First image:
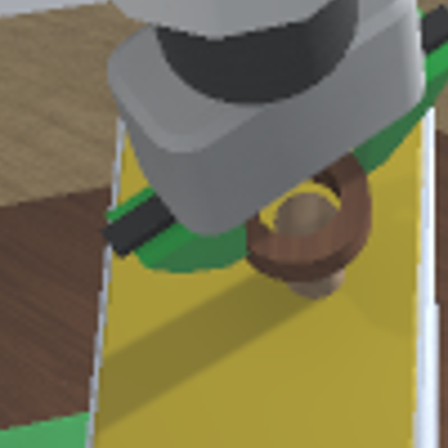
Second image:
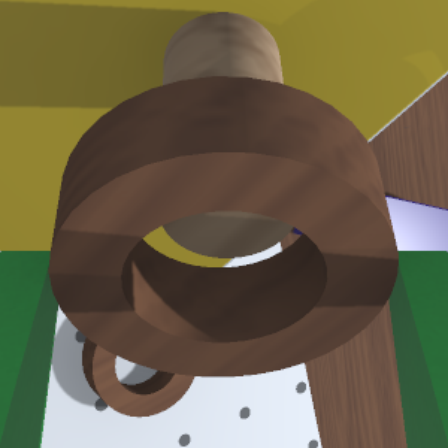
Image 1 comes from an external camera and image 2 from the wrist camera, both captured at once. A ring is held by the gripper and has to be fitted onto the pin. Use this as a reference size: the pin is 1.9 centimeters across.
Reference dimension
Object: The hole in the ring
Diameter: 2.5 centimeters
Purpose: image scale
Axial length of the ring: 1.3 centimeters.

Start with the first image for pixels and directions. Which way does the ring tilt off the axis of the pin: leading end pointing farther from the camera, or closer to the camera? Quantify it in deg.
0°
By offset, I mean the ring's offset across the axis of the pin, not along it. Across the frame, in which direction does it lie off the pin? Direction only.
left
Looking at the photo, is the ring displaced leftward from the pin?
Yes
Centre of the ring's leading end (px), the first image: (300, 218)
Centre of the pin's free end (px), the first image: (306, 220)
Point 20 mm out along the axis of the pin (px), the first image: (300, 188)
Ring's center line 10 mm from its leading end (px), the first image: (298, 202)
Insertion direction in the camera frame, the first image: [0.17, 0.46, 0.87]
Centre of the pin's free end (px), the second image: (229, 211)
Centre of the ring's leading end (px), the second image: (221, 206)
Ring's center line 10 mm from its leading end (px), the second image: (223, 263)
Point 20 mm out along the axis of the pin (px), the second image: (235, 332)
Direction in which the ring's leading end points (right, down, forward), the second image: [-0.03, -0.75, 0.66]
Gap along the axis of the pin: 0.000 m
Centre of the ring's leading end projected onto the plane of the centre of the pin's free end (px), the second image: (221, 205)
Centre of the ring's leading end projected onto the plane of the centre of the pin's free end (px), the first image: (300, 219)
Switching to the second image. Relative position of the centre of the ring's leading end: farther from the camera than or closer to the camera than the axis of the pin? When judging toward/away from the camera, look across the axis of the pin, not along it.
Closer
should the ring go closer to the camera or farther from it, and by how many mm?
farther from the camera, 1 mm
